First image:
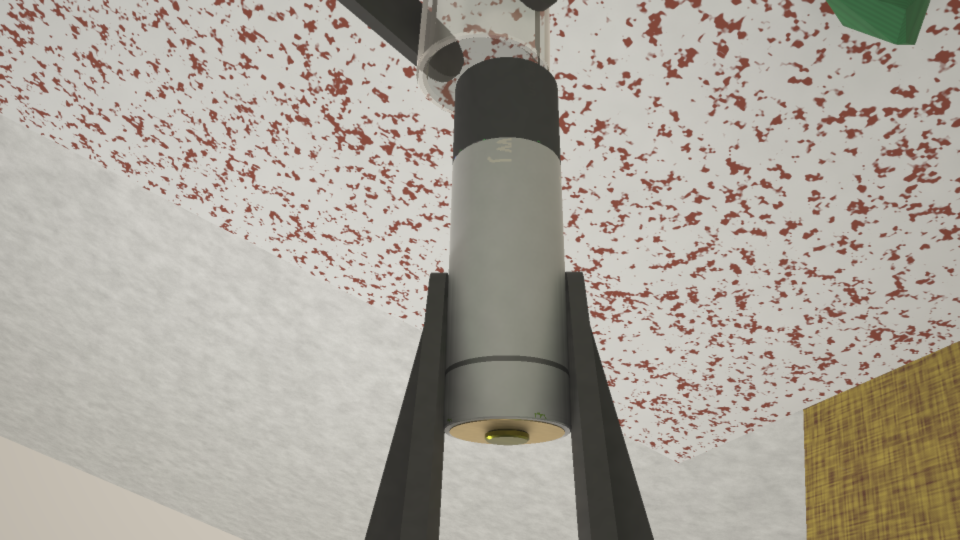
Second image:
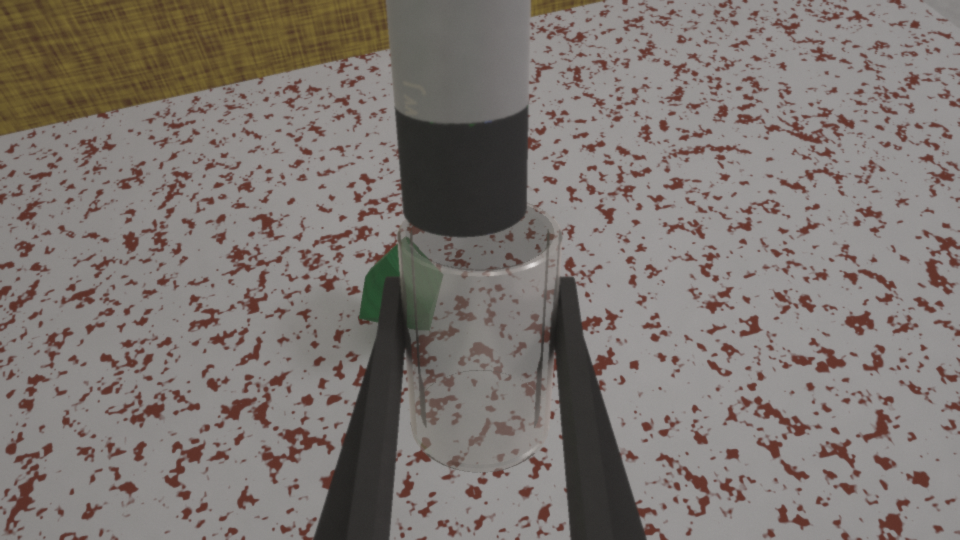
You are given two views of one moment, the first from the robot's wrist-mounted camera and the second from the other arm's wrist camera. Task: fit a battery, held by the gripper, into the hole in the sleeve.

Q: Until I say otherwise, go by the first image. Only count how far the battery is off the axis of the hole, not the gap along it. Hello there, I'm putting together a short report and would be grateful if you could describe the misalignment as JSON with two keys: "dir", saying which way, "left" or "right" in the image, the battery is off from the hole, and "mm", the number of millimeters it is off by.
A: {"dir": "right", "mm": 5}
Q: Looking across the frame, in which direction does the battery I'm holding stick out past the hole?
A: To the right.
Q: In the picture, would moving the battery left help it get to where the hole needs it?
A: Yes
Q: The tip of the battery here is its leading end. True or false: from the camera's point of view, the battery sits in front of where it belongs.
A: False
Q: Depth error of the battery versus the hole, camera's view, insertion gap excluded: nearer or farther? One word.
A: farther
